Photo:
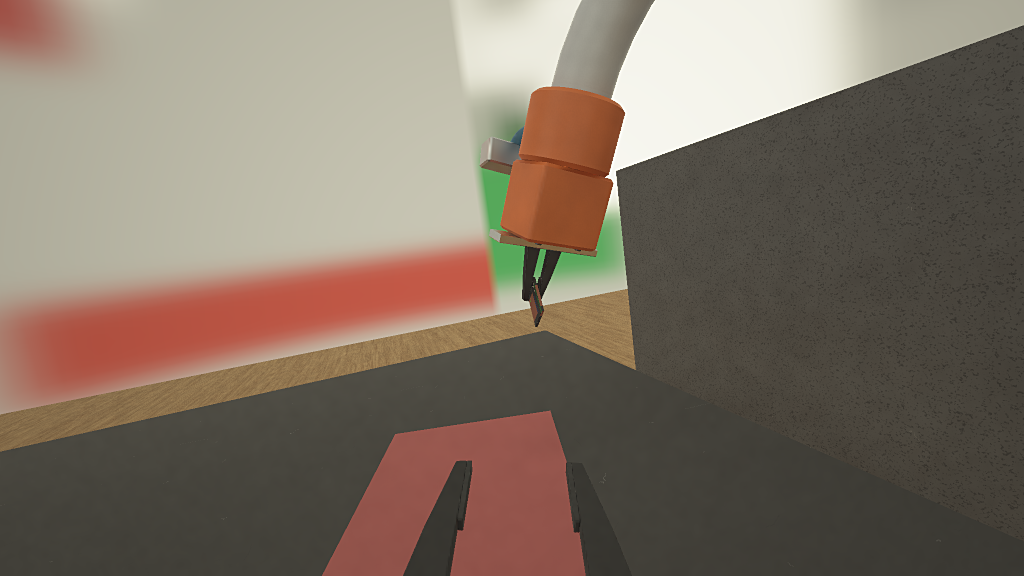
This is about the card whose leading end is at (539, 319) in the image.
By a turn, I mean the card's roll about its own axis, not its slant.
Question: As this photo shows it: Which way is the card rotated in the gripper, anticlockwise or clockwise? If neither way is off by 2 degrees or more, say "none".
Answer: anticlockwise

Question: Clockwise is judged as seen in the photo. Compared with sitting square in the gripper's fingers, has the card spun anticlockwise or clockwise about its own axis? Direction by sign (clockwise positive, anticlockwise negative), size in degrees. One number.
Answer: -15

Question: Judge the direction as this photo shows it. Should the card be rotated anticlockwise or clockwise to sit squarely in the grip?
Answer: clockwise

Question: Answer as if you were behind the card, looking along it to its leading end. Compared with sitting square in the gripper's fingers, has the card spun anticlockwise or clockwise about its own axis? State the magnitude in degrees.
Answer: clockwise, 15 degrees
